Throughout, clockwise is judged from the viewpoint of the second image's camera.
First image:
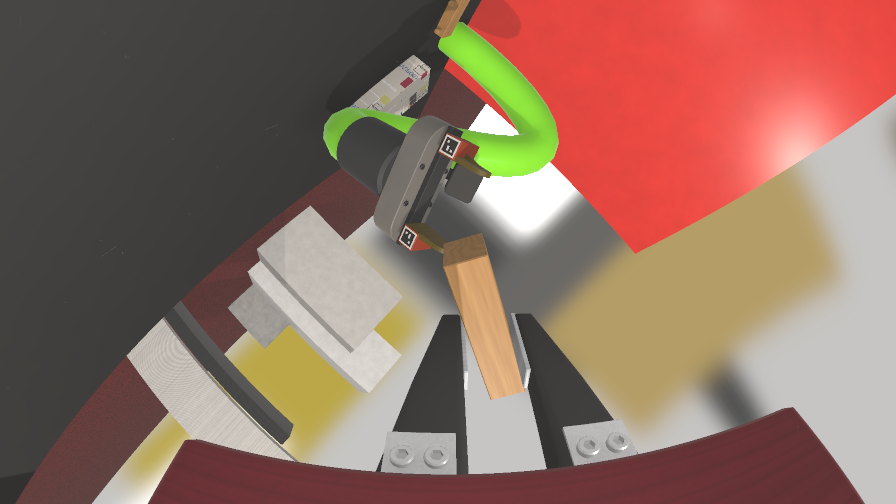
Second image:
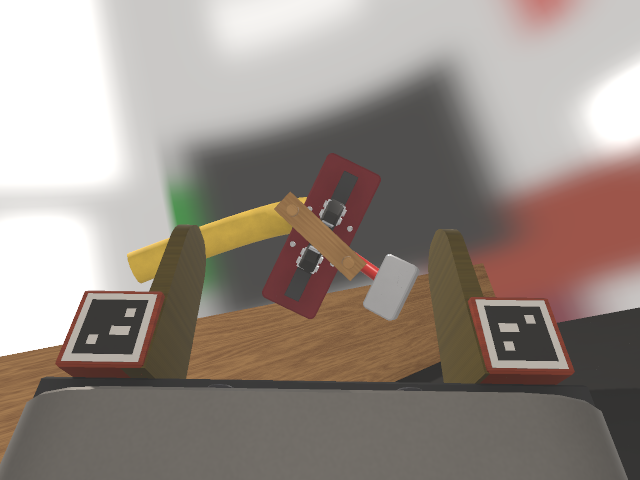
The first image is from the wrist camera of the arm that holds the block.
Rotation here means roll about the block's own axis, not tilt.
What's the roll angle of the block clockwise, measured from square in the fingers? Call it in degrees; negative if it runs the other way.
17

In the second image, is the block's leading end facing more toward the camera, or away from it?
toward
